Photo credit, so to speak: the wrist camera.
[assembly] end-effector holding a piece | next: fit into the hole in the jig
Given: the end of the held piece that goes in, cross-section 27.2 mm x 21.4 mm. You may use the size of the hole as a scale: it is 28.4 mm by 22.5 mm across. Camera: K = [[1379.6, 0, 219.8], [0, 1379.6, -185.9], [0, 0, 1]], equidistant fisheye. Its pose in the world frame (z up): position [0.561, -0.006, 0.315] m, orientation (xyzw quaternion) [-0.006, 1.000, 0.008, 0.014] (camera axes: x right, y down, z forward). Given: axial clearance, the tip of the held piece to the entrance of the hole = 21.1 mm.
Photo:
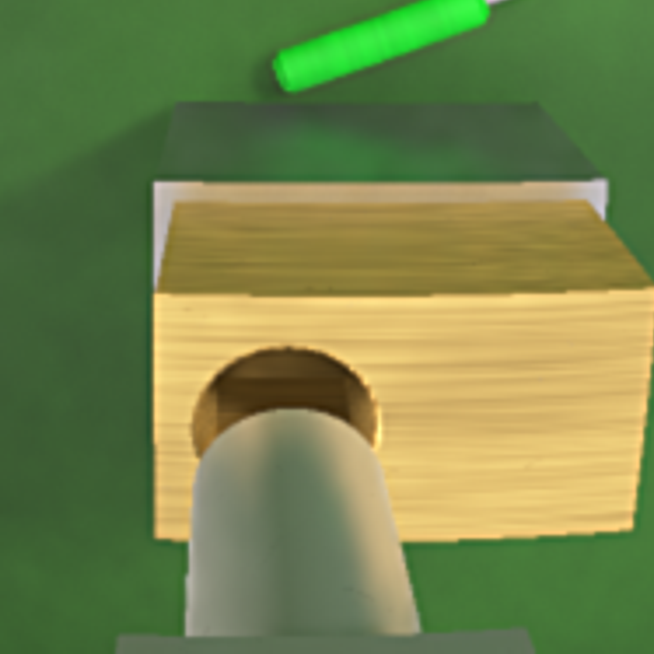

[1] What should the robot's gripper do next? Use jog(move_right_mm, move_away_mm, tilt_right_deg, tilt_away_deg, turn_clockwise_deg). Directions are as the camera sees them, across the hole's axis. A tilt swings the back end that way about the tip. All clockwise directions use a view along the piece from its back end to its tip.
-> jog(0.0, 0.1, -1, 1, 0)

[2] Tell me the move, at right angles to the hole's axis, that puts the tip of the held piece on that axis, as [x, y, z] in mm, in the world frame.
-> [0.0, 0.1, 0.0]

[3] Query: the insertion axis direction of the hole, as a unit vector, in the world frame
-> [0.00, 0.00, -1.00]

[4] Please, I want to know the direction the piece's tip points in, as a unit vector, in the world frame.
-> [0.02, 0.02, -1.00]

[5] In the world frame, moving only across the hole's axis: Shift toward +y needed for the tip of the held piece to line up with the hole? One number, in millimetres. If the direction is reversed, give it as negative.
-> 0

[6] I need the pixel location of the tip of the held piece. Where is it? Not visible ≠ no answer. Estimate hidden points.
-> x=288, y=493

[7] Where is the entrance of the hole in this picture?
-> x=286, y=430

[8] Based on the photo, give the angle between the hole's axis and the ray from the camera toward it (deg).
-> 27 degrees

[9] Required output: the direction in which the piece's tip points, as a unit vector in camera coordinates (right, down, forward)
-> [0.00, 0.01, 1.00]

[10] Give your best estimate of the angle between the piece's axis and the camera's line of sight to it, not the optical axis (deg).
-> 28 degrees

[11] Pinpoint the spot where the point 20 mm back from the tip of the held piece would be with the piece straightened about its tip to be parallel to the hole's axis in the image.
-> x=291, y=566

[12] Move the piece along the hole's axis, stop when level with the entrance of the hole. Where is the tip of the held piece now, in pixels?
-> x=286, y=429
